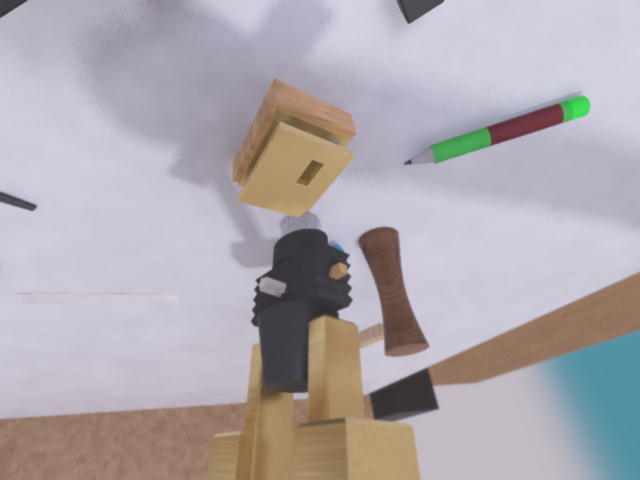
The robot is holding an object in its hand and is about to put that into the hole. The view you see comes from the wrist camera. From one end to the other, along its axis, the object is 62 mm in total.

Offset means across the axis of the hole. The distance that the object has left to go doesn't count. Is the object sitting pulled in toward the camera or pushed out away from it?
Pulled in toward the camera, 9 mm.

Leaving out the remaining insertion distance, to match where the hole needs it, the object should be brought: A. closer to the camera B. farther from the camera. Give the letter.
B

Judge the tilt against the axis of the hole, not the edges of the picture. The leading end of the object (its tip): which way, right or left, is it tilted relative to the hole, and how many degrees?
Right, 6°

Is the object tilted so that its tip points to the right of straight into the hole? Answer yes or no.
yes

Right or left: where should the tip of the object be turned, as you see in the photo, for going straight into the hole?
left

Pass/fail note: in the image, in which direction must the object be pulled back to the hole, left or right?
Right

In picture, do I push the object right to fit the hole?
Yes

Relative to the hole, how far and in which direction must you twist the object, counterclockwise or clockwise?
Twist it 10° counterclockwise.

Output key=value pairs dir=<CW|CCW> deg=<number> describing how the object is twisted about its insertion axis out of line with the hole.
dir=CW deg=10
